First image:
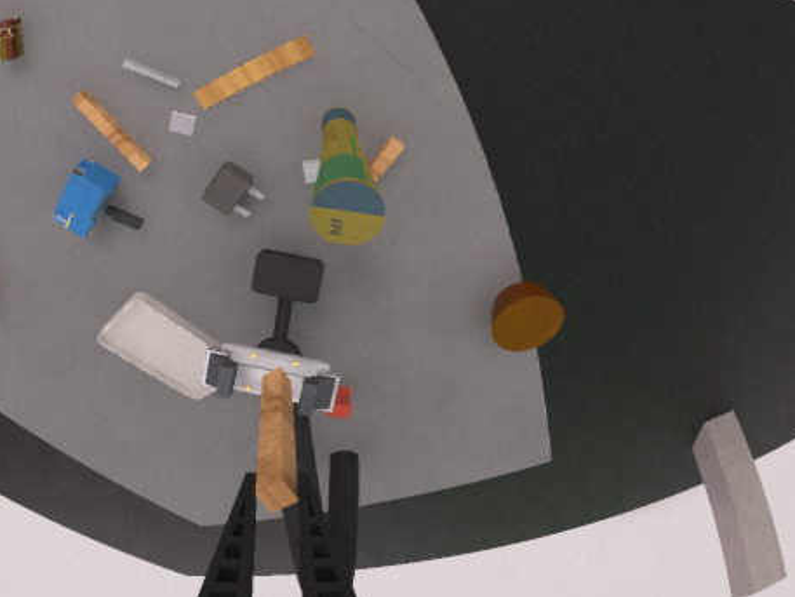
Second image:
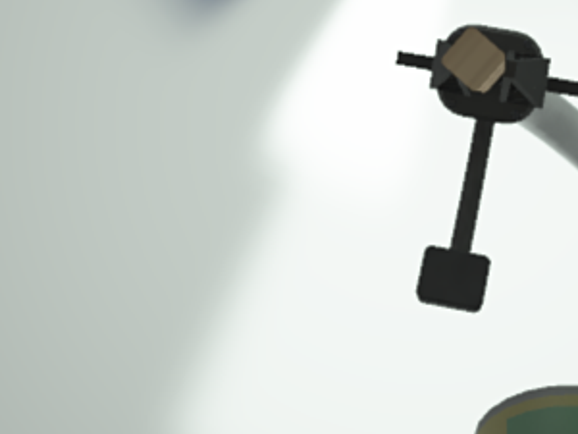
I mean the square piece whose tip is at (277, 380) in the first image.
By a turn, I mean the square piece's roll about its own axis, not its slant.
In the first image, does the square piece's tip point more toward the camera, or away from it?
away
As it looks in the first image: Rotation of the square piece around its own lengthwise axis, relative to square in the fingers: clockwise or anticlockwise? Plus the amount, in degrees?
32 degrees anticlockwise
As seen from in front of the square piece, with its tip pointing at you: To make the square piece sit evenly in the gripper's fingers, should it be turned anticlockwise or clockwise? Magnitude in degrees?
32 degrees anticlockwise
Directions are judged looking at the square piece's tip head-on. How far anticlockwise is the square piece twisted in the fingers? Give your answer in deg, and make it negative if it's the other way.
-32
